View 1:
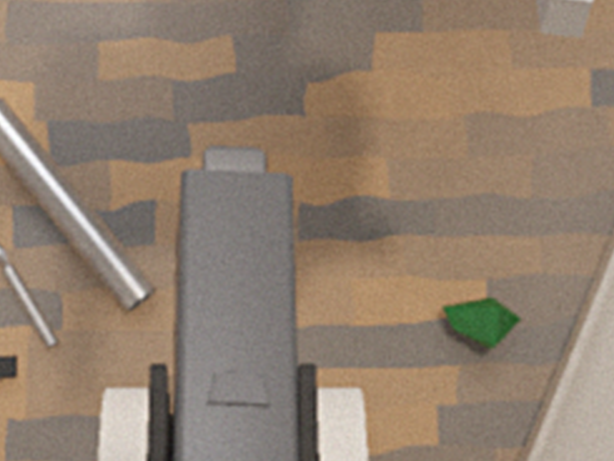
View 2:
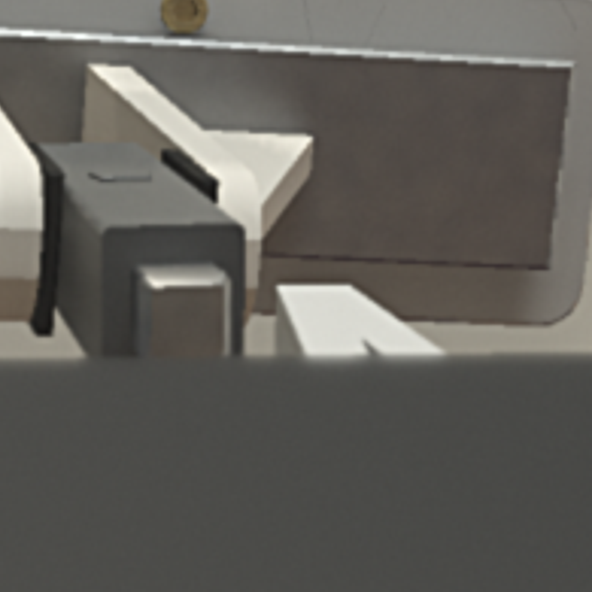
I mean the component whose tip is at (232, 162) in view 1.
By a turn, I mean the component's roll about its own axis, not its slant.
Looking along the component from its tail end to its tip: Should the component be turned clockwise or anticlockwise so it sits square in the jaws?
anticlockwise
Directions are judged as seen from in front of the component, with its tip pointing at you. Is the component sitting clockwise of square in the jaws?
no
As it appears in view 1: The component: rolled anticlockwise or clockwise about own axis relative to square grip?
clockwise
